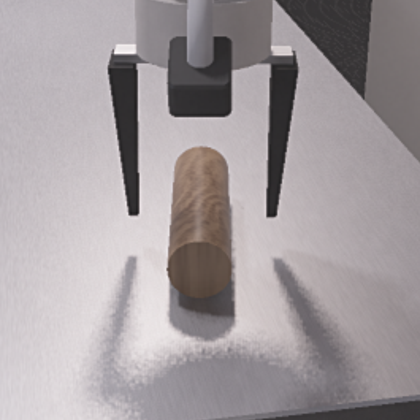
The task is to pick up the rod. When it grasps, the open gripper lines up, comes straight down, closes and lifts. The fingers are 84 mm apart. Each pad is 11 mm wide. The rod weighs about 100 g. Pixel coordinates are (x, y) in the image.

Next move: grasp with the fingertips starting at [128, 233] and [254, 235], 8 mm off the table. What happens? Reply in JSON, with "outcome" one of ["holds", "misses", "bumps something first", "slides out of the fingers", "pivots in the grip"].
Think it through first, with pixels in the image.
Way in: clear.
The fingers overlap it by 31 mm from their tips.
Width at the pads: 38 mm
Once gripped, the pads press on it head-on.
Weight: about 100 g
Center of mass: [200, 216], 5 mm horizontally from the middle of where it's gripped
The pads can hold that.
Answer: {"outcome": "holds"}
